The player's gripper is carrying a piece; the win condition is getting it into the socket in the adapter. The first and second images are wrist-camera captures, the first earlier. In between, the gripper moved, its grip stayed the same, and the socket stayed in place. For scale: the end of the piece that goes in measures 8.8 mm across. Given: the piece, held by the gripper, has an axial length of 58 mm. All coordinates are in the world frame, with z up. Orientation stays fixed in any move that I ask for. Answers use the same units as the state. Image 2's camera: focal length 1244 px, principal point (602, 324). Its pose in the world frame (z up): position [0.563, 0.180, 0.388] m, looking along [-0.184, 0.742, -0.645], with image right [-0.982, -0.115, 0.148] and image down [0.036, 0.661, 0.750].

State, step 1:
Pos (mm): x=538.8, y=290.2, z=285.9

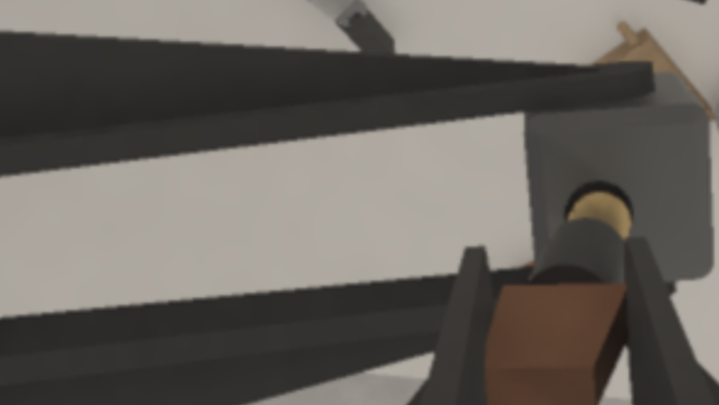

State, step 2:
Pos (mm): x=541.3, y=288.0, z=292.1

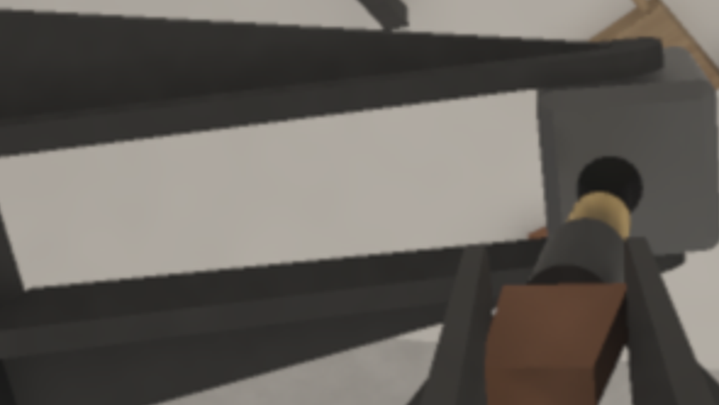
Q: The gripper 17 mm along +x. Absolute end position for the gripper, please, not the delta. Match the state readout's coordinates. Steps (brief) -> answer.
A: Now at x=541.3, y=288.0, z=292.1
Move by x=17.0, y=0.0, z=0.0
x: 541.3 + 17.0 = 558.3
y: 288.0 + 0.0 = 288.0
z: 292.1 + 0.0 = 292.1
So: x=558.3, y=288.0, z=292.1
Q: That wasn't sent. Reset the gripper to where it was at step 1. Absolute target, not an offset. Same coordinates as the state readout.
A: x=538.8, y=290.2, z=285.9
